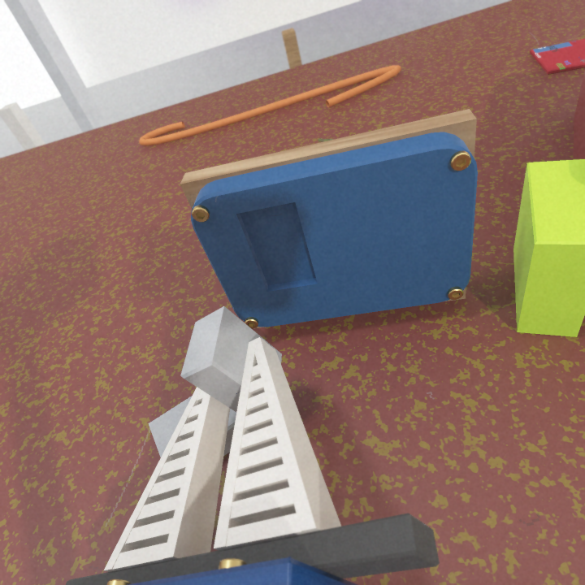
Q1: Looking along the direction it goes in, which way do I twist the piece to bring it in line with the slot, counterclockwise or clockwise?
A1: Twist it 23° clockwise.
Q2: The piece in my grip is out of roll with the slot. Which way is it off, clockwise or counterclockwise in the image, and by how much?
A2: Counterclockwise, by 23°.
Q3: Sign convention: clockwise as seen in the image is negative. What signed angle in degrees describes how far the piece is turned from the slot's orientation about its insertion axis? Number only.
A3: 23
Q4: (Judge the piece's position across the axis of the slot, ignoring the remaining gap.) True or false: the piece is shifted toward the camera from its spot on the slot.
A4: False
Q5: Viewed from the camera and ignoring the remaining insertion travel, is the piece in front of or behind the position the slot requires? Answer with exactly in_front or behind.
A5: behind
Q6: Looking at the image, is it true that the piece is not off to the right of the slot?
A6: Yes
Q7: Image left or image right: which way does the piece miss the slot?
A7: Image left
